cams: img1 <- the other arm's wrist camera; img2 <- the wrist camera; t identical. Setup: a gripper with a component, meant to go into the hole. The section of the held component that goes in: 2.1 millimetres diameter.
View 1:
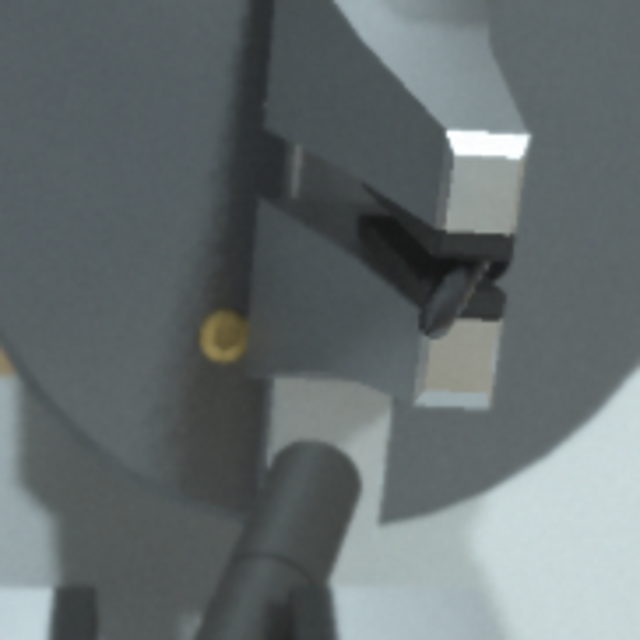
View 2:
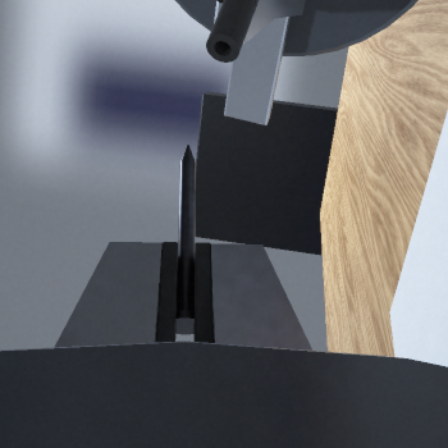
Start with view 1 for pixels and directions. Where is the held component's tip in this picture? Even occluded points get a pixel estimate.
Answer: (427,333)

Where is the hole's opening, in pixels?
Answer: (315,481)

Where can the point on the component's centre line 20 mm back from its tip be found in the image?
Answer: (469,270)

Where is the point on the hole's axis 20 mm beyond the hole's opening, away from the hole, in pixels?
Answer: (386,303)

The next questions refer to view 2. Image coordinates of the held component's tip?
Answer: (188,145)

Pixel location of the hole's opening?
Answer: (222,48)

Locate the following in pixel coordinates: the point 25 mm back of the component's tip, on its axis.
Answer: (185,307)

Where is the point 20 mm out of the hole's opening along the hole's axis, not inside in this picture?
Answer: (183,148)

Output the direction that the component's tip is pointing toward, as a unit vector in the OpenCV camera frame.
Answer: [-0.01, -0.87, 0.50]

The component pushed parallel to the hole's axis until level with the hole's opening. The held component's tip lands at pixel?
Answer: (219,64)

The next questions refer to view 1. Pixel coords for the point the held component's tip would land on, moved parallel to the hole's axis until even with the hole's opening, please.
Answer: (372,486)

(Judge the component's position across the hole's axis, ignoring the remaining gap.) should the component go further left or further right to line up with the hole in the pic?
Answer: further left

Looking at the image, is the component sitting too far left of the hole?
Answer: No

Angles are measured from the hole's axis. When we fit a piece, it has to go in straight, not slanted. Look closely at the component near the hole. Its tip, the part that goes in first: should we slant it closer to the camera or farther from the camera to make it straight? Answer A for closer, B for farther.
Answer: B

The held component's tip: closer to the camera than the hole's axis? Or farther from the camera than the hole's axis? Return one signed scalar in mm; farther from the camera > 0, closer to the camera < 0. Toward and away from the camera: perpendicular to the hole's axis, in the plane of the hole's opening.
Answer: -1

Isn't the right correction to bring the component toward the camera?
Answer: No
